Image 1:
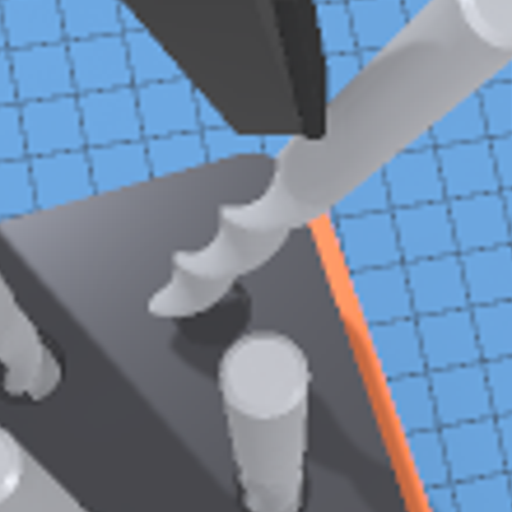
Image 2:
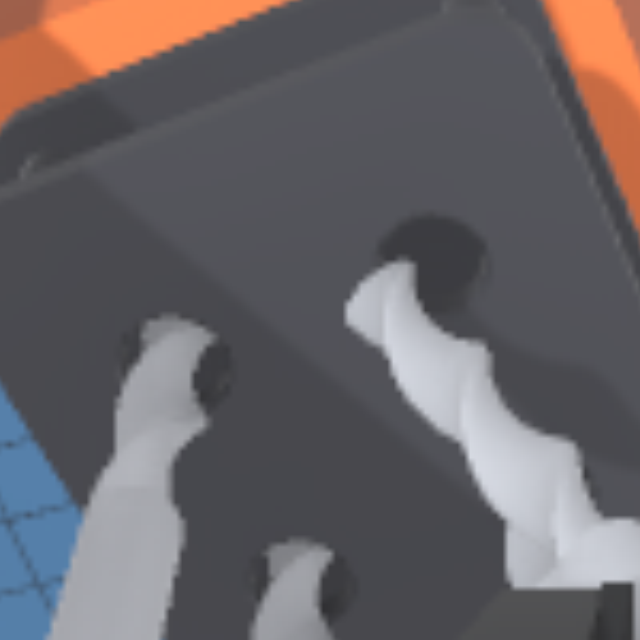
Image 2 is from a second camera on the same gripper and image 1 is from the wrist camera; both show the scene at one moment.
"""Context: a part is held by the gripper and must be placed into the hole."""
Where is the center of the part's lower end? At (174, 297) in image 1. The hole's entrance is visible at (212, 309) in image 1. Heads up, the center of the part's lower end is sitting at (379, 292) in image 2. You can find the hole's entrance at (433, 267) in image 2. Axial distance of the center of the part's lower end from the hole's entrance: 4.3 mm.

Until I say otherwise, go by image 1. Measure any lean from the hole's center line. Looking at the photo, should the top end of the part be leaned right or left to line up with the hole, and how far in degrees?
Left, 19°

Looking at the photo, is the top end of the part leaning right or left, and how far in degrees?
Right, 19°

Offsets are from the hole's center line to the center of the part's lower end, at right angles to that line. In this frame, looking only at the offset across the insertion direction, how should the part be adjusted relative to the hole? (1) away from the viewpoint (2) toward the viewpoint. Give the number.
2

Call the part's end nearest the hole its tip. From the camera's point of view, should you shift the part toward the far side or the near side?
The near side
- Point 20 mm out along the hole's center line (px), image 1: (202, 259)
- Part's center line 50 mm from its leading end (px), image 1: (334, 153)
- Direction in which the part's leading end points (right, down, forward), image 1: [-0.45, 0.15, 0.88]
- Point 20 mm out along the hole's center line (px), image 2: (430, 381)
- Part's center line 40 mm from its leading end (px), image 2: (577, 526)
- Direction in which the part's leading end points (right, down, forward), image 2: [-0.45, -0.47, 0.76]
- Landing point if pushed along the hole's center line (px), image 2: (380, 269)
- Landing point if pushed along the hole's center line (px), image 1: (176, 307)
